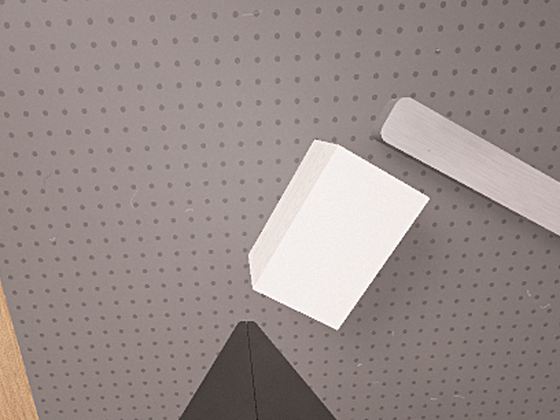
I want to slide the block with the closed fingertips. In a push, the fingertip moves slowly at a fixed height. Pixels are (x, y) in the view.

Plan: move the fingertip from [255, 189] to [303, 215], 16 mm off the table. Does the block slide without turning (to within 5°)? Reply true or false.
true
